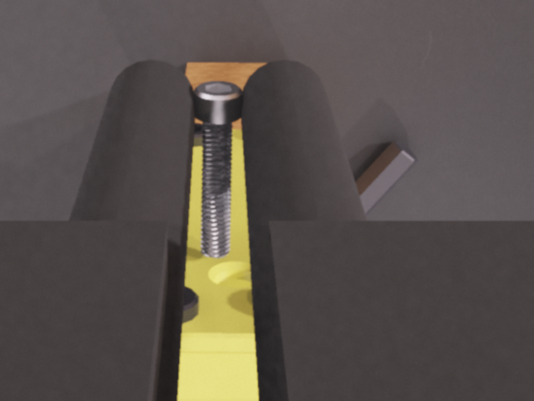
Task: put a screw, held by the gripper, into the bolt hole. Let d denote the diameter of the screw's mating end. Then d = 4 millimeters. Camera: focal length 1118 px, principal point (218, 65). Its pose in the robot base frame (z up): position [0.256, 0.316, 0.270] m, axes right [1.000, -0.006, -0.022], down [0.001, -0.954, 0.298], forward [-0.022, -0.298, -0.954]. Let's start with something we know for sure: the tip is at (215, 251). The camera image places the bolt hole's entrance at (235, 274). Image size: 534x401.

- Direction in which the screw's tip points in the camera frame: [-0.02, 0.94, 0.34]
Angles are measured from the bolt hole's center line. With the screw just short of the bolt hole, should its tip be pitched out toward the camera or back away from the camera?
Out toward the camera
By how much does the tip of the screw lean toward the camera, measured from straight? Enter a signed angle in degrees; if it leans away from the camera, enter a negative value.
-3°
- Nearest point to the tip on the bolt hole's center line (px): (235, 265)
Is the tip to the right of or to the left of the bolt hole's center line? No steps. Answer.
Left
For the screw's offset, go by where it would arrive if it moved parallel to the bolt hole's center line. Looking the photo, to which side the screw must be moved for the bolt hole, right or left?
Right
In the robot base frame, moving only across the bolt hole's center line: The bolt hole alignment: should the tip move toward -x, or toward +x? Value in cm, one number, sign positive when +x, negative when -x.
0.28
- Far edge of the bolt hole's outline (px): (235, 264)
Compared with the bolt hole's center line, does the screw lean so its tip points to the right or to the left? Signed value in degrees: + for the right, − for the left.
-1
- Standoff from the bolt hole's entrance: 0.13 cm
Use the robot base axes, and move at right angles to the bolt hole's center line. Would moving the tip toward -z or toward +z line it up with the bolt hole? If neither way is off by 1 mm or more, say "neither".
+z
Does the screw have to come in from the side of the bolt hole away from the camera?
Yes
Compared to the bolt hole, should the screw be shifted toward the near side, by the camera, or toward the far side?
Toward the near side, 3.7 mm.
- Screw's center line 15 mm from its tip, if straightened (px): (215, 147)
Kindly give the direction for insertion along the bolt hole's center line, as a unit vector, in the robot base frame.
[0.00, -1.00, 0.00]
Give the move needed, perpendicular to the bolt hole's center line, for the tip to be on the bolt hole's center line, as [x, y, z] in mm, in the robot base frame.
[2.8, 0.0, 3.7]
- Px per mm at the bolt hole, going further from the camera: 3.6
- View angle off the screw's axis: 61°
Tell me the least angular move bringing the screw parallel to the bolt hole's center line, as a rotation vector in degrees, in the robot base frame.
[-2, 0, 1]
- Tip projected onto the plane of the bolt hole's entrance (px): (215, 260)
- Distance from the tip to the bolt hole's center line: 0.46 cm
